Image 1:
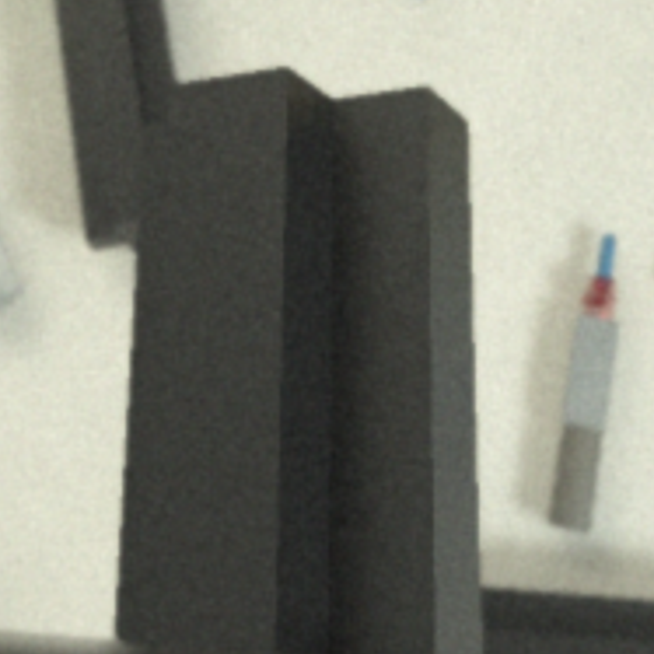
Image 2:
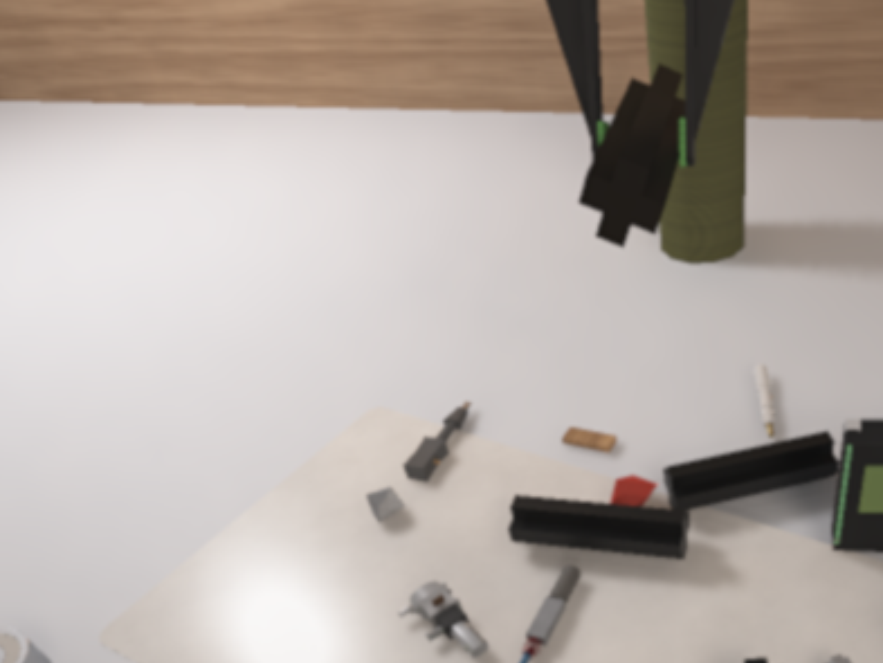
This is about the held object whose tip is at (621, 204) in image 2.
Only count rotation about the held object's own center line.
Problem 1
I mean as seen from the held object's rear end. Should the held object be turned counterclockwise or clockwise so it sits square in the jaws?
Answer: clockwise
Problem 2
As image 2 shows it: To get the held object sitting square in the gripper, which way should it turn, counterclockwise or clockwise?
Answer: counterclockwise
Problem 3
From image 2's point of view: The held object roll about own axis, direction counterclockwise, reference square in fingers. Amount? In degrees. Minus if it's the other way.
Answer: -23
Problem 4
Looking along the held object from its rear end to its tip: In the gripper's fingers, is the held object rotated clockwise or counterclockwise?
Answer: counterclockwise
